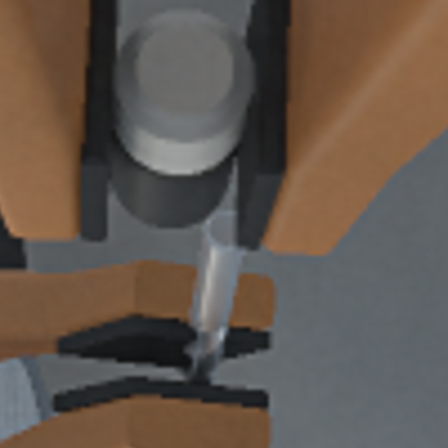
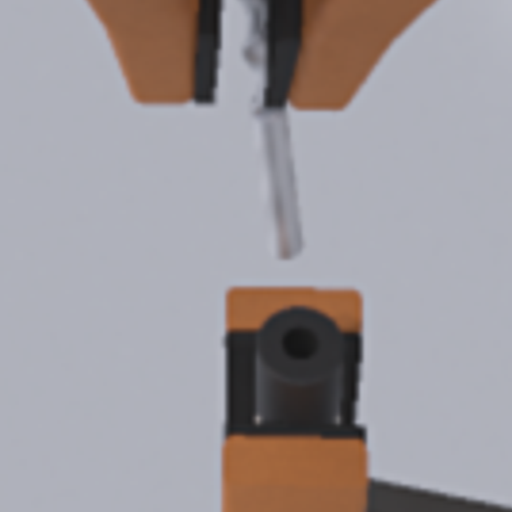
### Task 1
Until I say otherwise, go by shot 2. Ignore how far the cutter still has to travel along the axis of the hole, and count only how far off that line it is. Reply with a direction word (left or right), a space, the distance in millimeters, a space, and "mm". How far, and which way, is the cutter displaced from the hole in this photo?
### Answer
left 2.2 mm
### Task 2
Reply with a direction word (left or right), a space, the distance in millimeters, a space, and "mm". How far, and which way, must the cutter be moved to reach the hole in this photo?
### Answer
right 2.2 mm
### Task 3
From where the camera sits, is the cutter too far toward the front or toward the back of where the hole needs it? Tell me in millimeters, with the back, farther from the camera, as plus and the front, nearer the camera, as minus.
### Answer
+6.2 mm
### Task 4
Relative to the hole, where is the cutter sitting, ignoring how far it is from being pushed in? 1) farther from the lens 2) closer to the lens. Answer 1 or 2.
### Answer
1
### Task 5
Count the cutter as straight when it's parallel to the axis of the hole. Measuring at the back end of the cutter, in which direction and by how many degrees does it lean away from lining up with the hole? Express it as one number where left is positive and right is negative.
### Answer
+5.0°
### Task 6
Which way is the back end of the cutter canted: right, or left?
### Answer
It's canted left.
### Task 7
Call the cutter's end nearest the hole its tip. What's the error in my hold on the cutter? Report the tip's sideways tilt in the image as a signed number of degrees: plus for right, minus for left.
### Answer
5.0°
